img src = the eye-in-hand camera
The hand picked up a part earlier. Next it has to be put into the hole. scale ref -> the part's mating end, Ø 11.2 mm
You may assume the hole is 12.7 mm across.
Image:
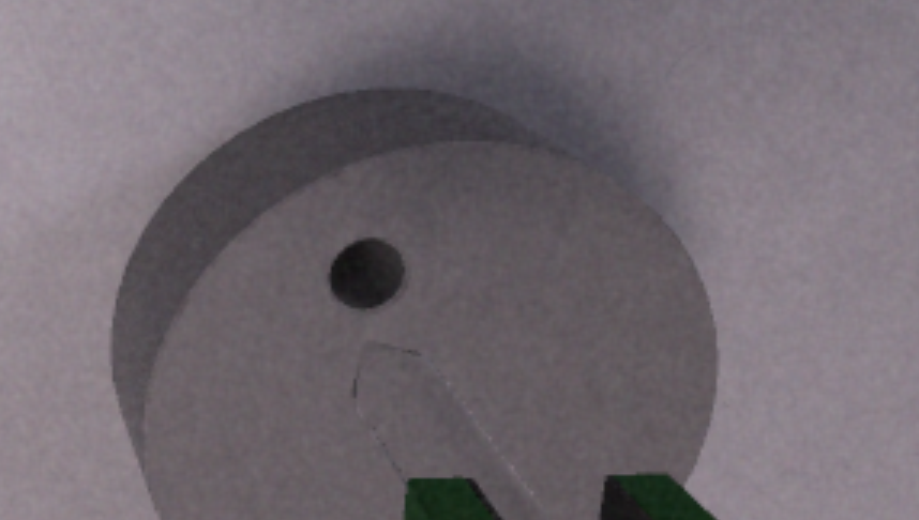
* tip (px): (369, 349)
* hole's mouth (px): (368, 276)
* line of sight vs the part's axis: 35°
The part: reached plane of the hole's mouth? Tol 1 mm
no
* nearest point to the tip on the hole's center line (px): (472, 392)
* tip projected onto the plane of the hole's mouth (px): (282, 240)
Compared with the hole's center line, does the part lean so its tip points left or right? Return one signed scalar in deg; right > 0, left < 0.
+1
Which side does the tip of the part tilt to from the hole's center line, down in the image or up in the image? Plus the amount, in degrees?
2° up
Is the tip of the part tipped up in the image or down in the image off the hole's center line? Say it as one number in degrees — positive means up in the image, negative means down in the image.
+2
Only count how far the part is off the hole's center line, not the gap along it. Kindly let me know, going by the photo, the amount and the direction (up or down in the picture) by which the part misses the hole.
Up, 6.9 mm
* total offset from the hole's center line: 16.6 mm
